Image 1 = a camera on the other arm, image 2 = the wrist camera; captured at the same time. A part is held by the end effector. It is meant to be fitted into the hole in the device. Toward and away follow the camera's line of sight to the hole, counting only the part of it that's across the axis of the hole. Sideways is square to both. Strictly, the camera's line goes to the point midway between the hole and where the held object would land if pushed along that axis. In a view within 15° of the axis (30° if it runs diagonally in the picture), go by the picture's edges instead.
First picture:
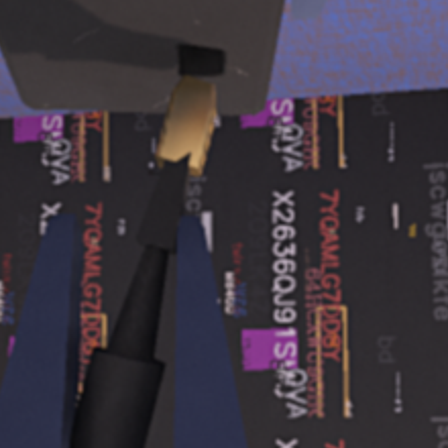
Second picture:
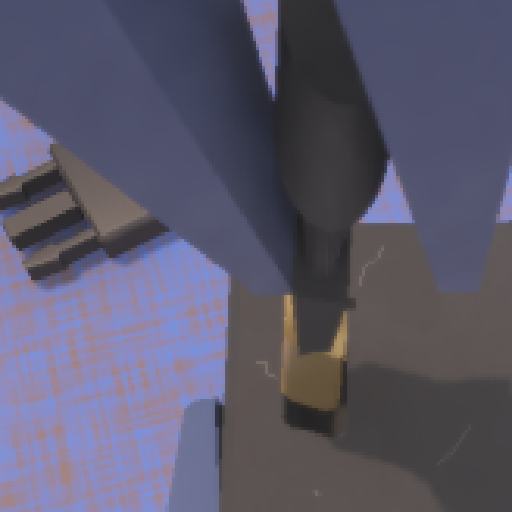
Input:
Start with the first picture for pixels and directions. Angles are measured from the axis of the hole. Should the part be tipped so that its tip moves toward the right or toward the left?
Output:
Its tip should move toward the left.

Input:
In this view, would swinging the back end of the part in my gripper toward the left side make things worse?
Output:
Yes

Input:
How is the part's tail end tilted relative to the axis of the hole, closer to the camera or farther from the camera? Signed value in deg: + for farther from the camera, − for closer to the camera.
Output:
9.9

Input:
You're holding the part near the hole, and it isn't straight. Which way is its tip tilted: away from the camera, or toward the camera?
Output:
toward
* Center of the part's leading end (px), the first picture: (199, 85)
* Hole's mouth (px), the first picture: (200, 62)
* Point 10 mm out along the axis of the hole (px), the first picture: (200, 154)
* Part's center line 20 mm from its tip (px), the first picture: (151, 273)
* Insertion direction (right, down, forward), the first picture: [-0.01, -0.98, 0.20]
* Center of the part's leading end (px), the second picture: (310, 379)
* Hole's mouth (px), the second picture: (315, 388)
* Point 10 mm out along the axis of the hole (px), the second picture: (289, 330)
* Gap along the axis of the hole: 3 mm
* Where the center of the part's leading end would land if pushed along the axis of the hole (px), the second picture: (316, 394)
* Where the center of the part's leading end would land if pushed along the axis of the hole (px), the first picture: (199, 60)

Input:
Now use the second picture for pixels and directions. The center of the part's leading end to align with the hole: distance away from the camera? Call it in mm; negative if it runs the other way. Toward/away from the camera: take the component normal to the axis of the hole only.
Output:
1
